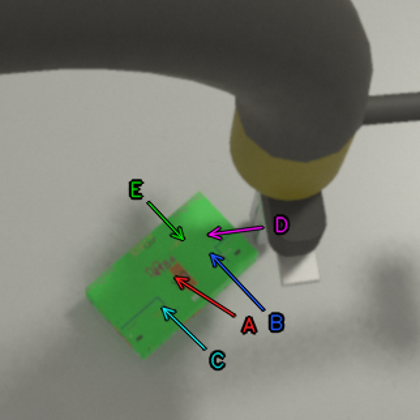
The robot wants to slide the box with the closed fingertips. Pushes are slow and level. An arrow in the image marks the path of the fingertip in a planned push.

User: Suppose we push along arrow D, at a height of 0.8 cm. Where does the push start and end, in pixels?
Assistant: From (262, 227) to (209, 234)

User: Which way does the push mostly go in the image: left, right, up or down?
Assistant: left

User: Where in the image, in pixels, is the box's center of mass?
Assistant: (171, 275)

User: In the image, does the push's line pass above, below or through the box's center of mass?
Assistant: Above it

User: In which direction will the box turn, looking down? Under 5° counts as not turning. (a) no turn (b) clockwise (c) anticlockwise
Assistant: c
